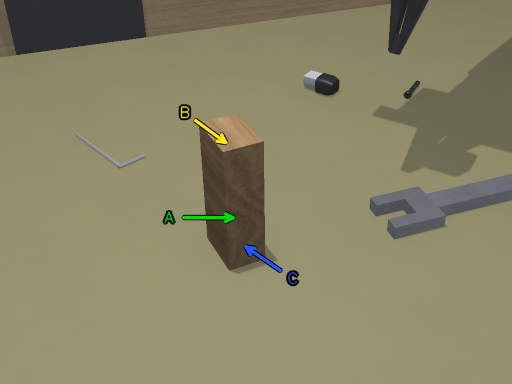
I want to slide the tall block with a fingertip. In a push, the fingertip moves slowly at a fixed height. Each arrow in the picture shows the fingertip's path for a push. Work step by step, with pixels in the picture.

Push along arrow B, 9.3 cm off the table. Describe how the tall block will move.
Center of mass: (233, 193)
Path: (195, 120) to (225, 142)
The push is 9.3 cm up, and the edge of the base is 2.2 cm past the center of mass.
Tipping takes table friction over about 0.2, and most tables have more.
Answer: It starts to tip over.
